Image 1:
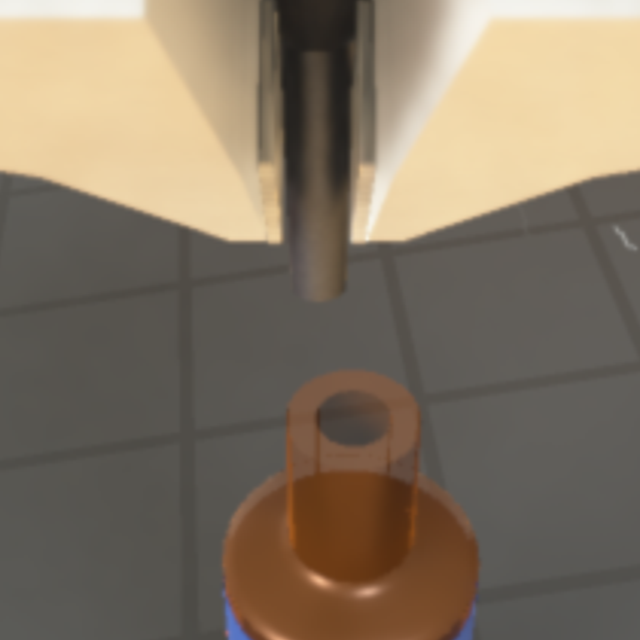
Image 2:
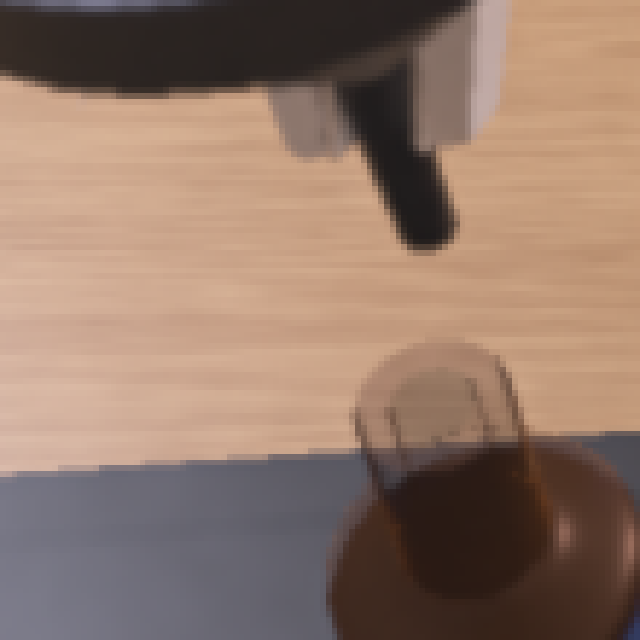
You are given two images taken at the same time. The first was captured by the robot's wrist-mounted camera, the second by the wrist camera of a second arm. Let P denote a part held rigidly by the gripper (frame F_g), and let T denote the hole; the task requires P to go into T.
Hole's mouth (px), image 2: [433, 404]
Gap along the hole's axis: 20.9 mm
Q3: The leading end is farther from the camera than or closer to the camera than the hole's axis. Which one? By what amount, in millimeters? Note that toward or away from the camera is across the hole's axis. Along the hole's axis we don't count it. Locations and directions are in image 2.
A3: Farther, 1.0 mm
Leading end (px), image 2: [427, 227]
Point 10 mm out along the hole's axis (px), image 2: [409, 332]
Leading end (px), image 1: [318, 285]
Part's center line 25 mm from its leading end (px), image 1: [316, 45]
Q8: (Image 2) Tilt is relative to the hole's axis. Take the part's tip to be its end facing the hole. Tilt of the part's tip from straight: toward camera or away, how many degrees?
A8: Away, 7°
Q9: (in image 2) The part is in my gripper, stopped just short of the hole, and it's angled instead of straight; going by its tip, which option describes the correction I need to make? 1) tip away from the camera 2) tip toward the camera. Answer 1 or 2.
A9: 2
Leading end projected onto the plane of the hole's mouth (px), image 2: [475, 380]
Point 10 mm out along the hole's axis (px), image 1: [354, 350]
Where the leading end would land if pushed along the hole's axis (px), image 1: [319, 434]
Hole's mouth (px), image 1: [353, 417]
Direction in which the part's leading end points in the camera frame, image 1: [0.01, 0.87, 0.49]
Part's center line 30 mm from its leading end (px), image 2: [348, 17]
